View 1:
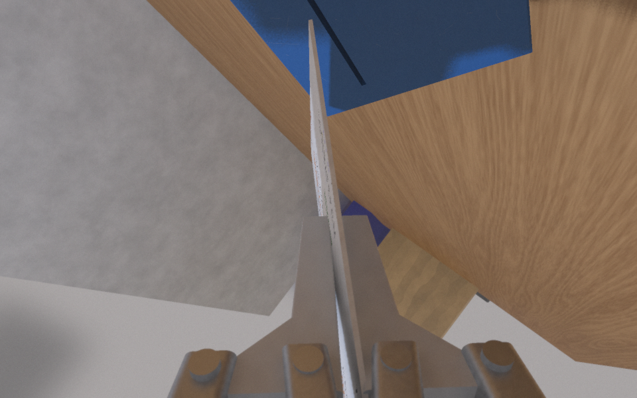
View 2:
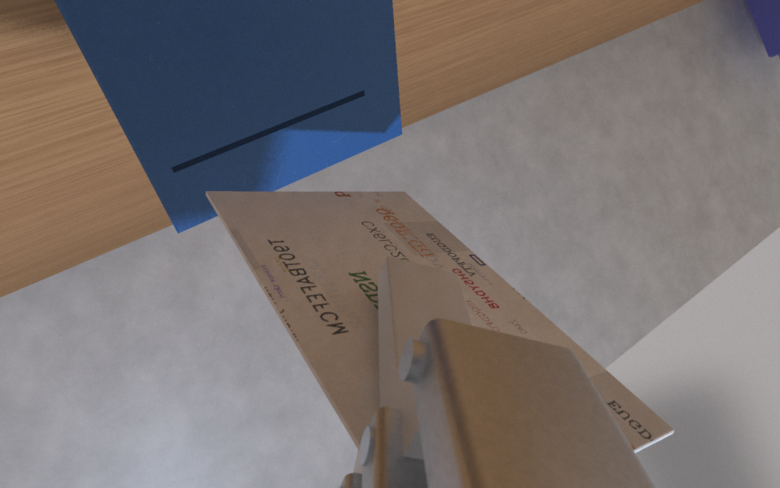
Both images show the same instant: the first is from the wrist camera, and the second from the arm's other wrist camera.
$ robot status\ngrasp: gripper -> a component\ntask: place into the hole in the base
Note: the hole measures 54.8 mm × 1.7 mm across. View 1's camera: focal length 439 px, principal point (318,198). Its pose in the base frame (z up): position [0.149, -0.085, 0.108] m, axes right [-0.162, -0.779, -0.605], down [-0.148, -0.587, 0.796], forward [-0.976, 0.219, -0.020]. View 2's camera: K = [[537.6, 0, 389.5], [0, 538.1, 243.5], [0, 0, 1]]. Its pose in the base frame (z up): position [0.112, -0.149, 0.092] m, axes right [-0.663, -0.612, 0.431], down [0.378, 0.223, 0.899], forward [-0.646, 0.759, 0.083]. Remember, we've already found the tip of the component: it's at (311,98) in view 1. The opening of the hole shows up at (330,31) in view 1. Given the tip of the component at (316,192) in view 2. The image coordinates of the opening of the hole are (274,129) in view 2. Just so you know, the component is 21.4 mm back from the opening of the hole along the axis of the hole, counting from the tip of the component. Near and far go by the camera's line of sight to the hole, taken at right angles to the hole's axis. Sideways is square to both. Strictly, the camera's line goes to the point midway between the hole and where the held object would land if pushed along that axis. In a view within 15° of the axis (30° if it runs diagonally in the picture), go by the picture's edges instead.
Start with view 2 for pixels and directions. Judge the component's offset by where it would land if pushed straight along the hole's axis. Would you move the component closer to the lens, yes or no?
Yes

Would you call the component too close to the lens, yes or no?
No

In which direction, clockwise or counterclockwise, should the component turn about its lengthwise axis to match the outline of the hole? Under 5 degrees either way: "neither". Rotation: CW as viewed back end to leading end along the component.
Counterclockwise

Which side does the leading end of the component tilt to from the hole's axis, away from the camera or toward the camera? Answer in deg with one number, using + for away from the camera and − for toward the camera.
5

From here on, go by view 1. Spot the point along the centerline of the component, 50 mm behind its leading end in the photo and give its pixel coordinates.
(334,268)

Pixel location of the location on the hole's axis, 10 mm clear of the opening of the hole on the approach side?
(331,58)

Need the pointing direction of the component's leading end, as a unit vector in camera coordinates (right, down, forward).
[-0.11, -0.88, 0.45]

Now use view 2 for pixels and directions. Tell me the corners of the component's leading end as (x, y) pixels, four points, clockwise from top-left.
(212,190), (400,191), (399,194), (211,194)

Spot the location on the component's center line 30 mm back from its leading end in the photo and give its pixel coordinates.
(376,260)

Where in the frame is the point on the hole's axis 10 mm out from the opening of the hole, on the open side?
(290,147)

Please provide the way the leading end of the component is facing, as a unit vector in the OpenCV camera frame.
[-0.51, -0.53, 0.67]

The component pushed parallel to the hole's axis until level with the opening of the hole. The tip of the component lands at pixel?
(281,150)

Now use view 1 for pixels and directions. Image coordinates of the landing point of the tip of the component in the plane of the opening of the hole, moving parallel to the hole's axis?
(309,40)
